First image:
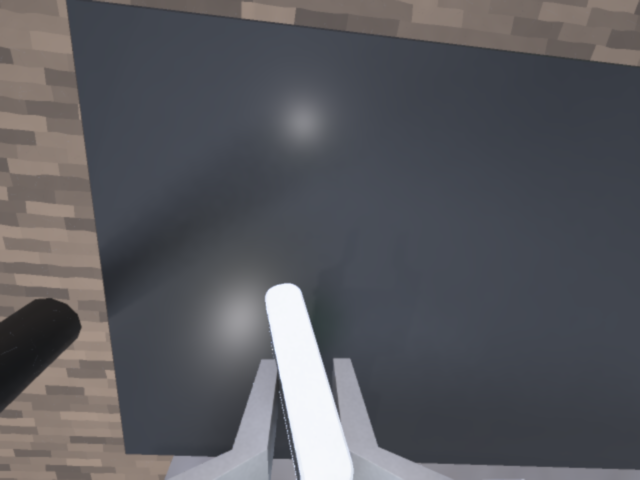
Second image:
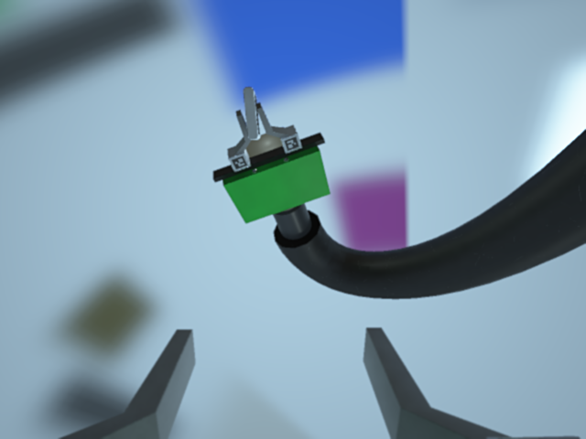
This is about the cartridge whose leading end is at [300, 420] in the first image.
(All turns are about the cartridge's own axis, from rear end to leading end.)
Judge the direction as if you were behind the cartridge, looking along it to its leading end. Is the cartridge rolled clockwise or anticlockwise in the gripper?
anticlockwise
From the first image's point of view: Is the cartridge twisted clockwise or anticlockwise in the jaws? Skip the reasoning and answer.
anticlockwise
